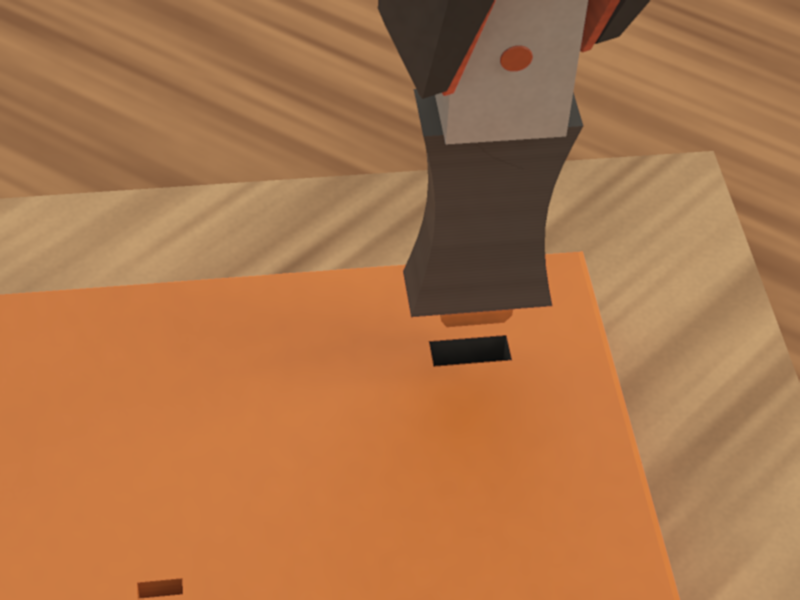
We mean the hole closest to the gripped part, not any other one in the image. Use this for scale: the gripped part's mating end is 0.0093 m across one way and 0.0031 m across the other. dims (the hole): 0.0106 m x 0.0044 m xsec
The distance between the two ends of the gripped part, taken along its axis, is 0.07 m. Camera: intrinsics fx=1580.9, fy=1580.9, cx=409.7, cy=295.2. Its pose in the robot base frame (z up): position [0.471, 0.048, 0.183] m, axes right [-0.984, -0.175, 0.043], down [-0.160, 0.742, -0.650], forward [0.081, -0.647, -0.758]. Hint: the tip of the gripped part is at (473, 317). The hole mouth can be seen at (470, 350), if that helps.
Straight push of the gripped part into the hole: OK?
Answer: Yes. It's lined up and straight, so slide it straight in.

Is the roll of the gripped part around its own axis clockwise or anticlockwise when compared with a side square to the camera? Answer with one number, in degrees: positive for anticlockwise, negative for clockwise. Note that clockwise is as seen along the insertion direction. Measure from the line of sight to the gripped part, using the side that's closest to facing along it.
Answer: 14

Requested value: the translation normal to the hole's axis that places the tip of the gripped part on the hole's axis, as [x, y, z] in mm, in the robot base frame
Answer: [0.0, 0.0, 0.0]

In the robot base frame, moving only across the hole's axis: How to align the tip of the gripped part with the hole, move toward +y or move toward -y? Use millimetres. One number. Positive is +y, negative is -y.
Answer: 0.0

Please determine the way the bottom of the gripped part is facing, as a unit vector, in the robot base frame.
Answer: [0.00, 0.00, -1.00]

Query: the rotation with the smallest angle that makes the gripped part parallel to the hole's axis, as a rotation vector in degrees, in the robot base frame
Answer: [0, 0, 0]
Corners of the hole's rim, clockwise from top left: (428, 341), (506, 334), (512, 360), (433, 366)
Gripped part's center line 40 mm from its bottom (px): (500, 87)
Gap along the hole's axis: 6.8 mm
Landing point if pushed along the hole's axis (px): (470, 350)
